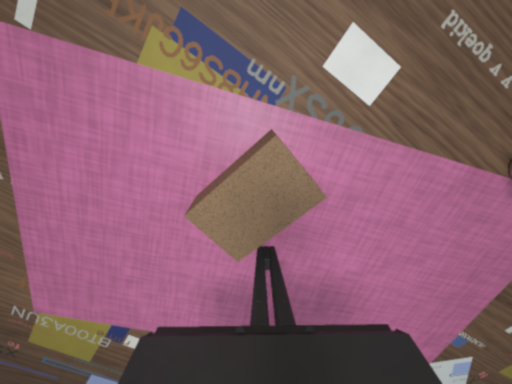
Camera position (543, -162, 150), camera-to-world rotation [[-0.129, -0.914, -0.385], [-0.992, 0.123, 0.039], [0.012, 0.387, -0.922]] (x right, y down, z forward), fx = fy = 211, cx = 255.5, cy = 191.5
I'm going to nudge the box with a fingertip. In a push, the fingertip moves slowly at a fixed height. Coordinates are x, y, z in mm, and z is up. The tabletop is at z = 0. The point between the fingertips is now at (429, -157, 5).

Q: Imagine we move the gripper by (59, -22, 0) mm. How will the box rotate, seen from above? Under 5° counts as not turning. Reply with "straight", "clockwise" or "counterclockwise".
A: counterclockwise

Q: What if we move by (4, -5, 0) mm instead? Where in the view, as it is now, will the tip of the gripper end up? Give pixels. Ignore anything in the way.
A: (271, 246)
